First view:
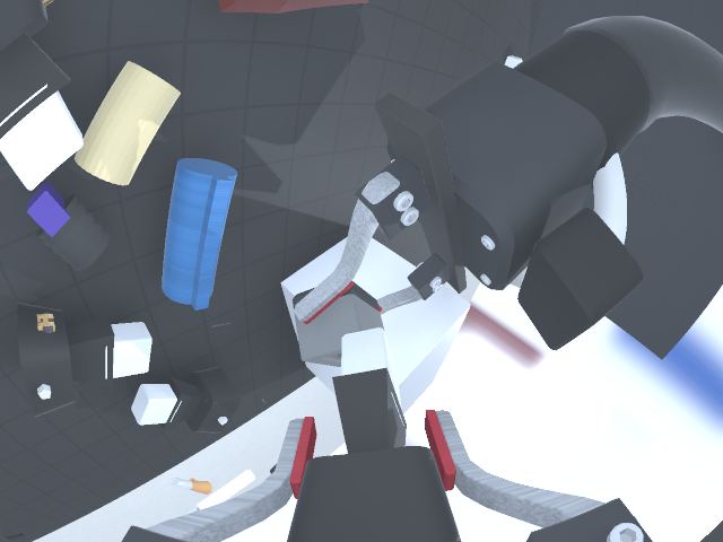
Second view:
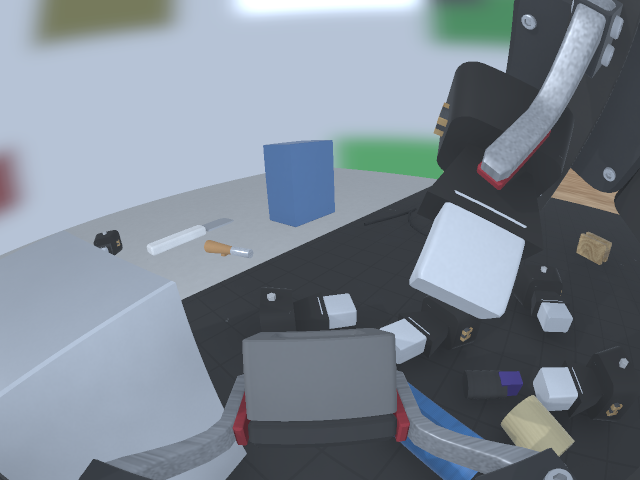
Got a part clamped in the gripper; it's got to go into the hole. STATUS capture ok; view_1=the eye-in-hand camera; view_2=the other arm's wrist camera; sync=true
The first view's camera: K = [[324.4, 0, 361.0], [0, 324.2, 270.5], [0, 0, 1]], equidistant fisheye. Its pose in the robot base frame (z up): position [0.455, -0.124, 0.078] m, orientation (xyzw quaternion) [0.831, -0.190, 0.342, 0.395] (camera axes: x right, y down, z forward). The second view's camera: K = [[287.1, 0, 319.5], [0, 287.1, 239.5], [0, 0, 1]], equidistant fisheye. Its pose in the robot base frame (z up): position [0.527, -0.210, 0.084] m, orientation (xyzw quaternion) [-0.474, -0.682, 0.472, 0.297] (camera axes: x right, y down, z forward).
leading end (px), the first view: (370, 352)
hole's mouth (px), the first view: (349, 357)
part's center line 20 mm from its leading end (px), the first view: (375, 420)
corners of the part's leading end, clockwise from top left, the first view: (342, 334), (382, 326), (395, 368), (360, 374)
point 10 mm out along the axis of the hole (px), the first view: (355, 384)
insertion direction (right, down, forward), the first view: [-0.21, -0.88, 0.42]
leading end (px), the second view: (453, 300)
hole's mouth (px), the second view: (317, 334)
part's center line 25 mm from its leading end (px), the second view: (489, 194)
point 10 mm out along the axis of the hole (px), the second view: (316, 291)
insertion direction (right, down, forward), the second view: [0.04, 0.97, -0.24]
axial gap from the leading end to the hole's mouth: 0.5 cm
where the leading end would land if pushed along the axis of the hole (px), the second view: (455, 328)
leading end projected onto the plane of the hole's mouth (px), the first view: (366, 333)

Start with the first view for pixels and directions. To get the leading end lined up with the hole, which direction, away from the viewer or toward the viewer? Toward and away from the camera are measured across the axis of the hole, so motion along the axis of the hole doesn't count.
away

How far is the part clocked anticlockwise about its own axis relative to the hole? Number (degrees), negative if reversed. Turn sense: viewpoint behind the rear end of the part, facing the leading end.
-10

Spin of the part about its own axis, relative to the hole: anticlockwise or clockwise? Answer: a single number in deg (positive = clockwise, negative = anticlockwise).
10

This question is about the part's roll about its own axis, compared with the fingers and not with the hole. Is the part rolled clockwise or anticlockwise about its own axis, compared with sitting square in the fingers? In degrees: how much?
anticlockwise, 12 degrees

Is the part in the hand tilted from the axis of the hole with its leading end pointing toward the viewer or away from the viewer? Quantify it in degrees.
away, 29 degrees

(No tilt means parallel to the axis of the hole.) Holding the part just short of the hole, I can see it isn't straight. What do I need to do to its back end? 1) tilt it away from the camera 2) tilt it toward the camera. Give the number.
1

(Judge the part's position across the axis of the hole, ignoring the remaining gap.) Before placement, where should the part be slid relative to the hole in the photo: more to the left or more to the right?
It should be slid more to the left.

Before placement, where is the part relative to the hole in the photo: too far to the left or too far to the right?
It's too far to the right.
